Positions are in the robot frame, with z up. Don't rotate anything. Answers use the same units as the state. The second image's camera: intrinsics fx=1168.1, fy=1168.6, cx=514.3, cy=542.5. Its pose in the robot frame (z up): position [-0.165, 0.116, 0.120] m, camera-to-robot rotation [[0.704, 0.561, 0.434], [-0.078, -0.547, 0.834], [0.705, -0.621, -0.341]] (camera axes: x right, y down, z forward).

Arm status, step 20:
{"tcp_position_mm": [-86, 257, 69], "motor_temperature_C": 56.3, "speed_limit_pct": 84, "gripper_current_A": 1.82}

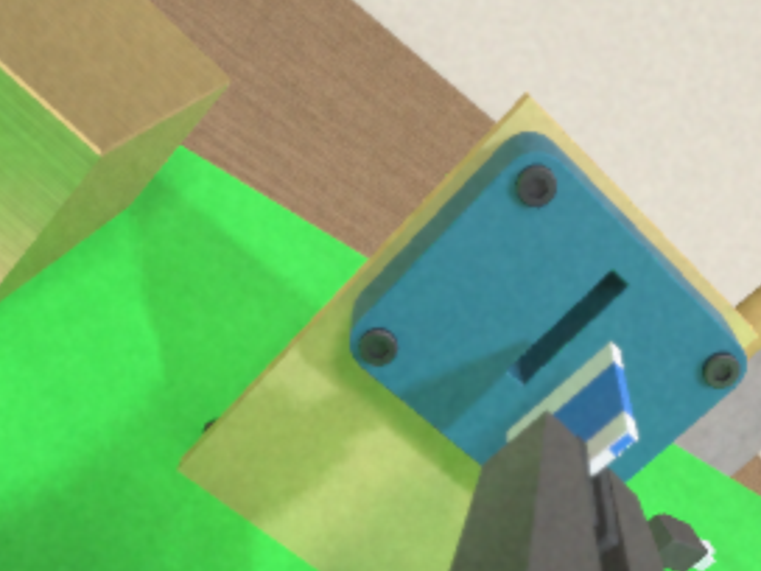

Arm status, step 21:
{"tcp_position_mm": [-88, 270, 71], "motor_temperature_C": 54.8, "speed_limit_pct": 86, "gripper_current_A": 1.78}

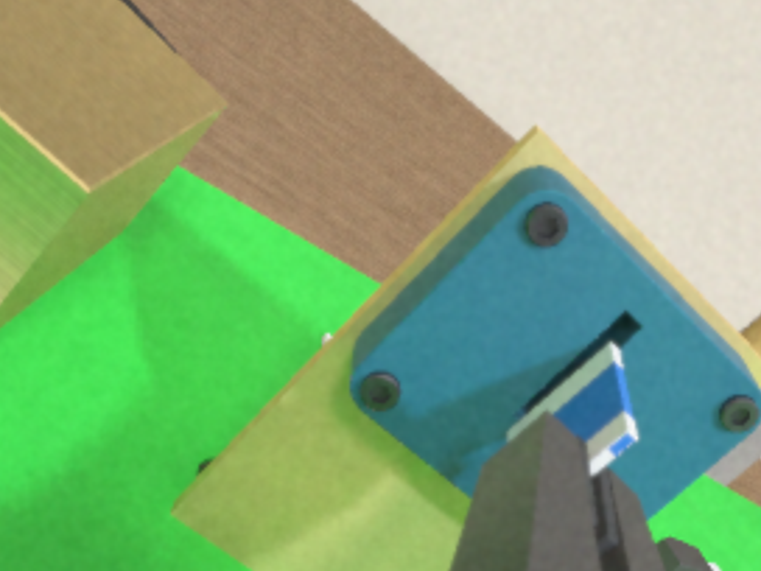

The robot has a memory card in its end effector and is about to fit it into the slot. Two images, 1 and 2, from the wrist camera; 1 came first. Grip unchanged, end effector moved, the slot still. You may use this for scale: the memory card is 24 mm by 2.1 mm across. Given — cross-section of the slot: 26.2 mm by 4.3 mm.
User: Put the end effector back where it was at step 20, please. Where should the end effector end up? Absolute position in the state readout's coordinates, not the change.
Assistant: [-86, 257, 69]
